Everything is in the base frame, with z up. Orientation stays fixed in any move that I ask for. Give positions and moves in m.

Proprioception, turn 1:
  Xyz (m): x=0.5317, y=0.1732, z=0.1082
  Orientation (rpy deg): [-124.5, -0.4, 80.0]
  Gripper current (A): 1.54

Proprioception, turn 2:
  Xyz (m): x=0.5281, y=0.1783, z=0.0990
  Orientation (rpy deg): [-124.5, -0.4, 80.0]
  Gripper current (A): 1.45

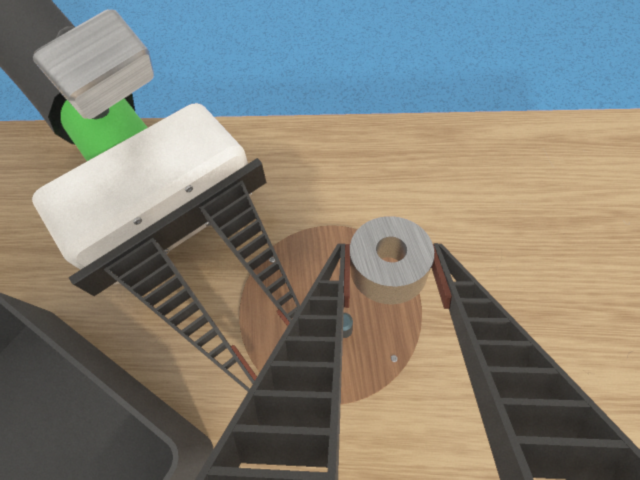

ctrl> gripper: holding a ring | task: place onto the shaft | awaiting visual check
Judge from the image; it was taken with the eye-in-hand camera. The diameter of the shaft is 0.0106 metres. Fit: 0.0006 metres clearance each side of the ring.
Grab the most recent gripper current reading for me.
1.45 A

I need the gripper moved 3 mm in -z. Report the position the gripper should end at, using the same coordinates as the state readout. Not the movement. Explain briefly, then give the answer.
Now at x=0.5281, y=0.1783, z=0.0990
Move by x=0.0000, y=0.0000, z=-0.0030
x: 0.5281 + 0.0000 = 0.5281
y: 0.1783 + 0.0000 = 0.1783
z: 0.0990 - 0.0030 = 0.0960
Answer: x=0.5281, y=0.1783, z=0.0960
